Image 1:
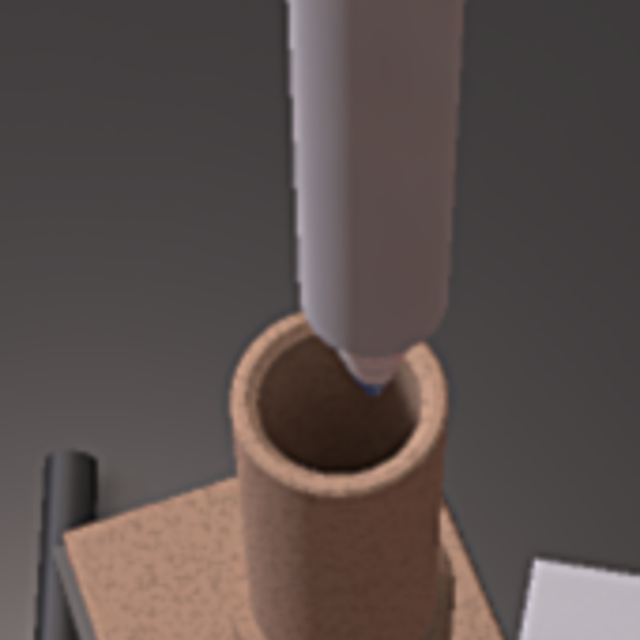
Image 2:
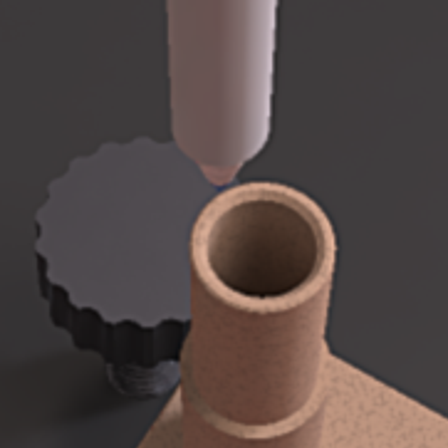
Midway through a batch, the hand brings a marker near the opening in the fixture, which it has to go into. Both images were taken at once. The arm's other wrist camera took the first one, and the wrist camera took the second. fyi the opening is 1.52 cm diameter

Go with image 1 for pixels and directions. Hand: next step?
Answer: Shift the marker 3.0 mm left and 5.6 mm away from the camera. Then guide it straight in.
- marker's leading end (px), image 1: (373, 389)
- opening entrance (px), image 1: (339, 397)
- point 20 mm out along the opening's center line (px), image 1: (337, 282)
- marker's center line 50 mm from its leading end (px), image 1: (376, 37)
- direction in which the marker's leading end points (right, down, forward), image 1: [0.01, 0.53, 0.85]
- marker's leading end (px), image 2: (219, 188)
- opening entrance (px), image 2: (262, 245)
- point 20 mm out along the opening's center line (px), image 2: (266, 172)
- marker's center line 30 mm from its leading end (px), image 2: (220, 61)
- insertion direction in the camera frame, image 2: [0.01, 0.53, 0.85]
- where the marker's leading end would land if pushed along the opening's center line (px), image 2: (219, 228)
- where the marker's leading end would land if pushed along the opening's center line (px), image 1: (373, 451)
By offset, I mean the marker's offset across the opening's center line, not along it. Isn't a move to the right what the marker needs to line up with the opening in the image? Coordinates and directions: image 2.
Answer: Yes
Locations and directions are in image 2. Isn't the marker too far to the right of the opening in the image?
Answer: No
